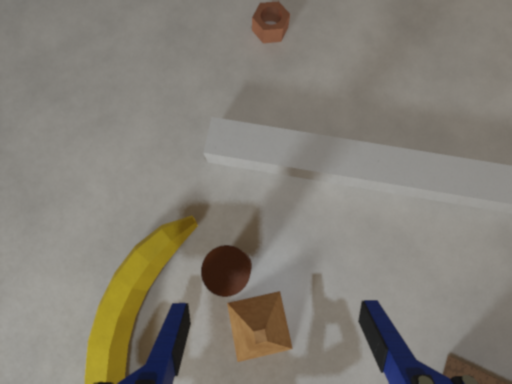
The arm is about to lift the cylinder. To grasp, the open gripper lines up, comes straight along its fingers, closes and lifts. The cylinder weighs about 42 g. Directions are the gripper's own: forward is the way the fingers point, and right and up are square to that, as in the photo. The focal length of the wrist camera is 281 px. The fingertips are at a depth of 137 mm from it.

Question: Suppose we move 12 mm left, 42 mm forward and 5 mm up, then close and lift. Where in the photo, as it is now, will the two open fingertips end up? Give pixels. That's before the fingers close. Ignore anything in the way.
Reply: [182, 255] and [316, 253]

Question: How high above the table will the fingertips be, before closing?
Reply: 62 mm

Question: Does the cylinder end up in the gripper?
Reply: Yes

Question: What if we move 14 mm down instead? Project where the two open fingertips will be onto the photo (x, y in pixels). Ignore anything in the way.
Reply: [192, 335] and [356, 332]

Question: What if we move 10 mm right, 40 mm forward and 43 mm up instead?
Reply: [215, 199] and [362, 197]
